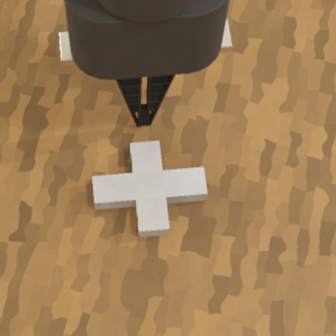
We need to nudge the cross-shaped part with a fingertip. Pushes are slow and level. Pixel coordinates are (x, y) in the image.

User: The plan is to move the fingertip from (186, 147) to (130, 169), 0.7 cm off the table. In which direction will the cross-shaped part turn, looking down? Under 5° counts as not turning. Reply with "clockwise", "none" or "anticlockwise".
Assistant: anticlockwise
